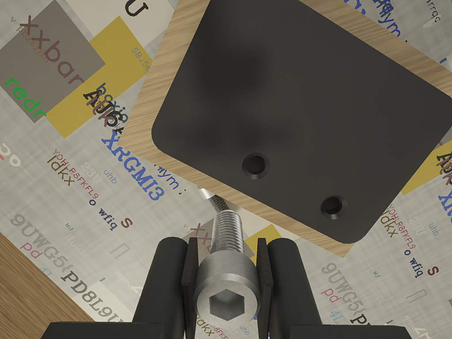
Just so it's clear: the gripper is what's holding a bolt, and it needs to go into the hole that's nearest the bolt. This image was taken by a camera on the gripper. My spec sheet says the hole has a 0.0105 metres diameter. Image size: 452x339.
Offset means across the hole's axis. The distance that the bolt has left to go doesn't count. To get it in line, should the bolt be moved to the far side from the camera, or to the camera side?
To the camera side, 1.8 mm.
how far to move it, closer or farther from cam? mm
closer, 1.8 mm
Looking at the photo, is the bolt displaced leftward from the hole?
Yes
